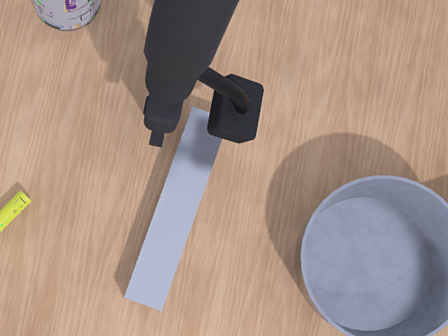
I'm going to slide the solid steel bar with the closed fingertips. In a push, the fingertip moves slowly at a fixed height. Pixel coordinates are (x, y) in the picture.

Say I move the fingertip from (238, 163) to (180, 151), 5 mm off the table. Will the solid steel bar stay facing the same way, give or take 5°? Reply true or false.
false
